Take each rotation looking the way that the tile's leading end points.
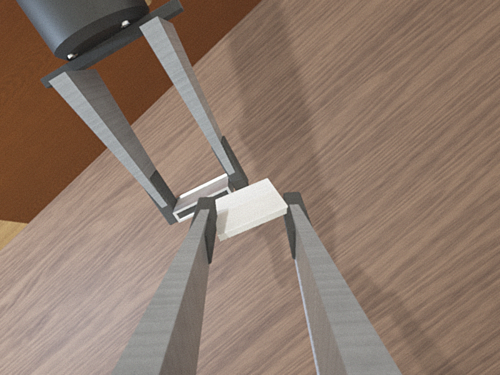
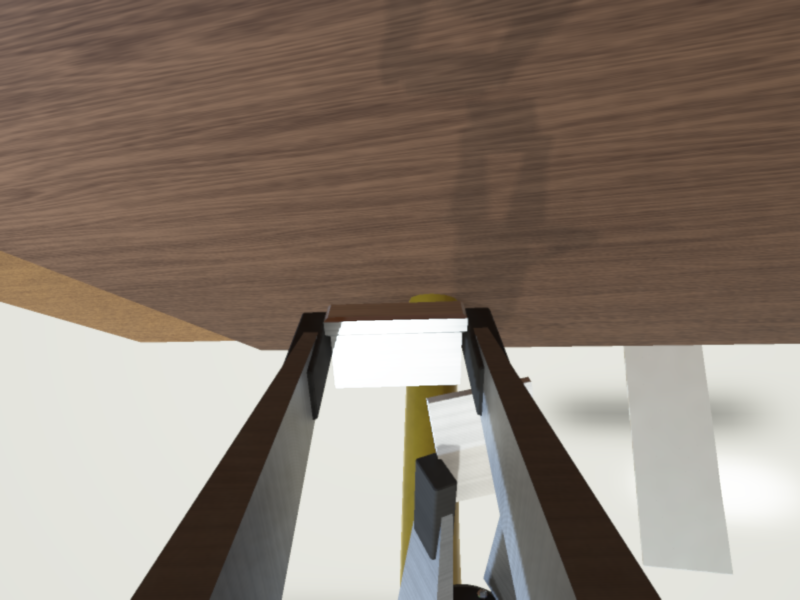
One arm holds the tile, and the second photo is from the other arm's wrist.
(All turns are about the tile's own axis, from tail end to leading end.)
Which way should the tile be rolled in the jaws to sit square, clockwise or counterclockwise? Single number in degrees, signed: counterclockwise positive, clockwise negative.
-18
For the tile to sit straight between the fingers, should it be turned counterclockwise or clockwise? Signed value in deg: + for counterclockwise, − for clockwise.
-18
